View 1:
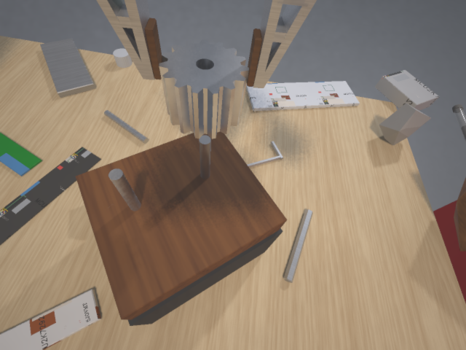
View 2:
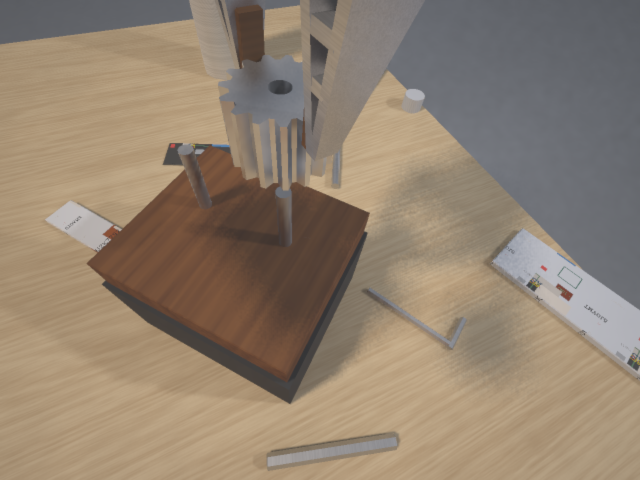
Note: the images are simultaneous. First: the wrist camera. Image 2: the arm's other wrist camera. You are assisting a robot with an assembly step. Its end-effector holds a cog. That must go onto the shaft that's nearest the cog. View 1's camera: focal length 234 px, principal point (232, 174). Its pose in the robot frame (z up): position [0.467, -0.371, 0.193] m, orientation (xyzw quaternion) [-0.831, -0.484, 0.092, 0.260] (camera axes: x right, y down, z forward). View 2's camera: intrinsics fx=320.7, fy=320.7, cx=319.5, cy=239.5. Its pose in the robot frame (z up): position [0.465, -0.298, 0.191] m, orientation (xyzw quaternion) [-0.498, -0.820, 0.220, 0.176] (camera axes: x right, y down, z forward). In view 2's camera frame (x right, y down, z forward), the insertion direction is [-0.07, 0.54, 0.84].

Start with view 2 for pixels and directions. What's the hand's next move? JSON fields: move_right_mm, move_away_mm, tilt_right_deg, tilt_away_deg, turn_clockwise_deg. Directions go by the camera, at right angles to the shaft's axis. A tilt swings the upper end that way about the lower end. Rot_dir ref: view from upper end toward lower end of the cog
{"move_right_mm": -0.3, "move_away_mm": -0.1, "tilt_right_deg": 0, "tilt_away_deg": 0, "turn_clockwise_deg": 0}
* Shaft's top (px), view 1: (205, 139)
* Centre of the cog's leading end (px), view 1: (205, 111)
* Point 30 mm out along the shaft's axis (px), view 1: (204, 87)
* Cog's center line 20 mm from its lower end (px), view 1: (204, 67)
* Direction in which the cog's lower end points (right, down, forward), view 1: [-0.10, 0.52, 0.85]
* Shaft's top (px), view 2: (283, 192)
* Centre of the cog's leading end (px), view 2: (282, 152)
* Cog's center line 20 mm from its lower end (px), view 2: (280, 91)
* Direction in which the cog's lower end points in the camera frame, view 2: [-0.07, 0.54, 0.84]
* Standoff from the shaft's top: 0.018 m
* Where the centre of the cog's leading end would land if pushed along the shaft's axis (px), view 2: (284, 191)
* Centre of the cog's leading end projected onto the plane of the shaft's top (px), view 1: (205, 139)
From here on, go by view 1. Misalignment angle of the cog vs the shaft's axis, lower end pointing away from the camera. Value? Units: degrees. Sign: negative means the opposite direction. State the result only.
0
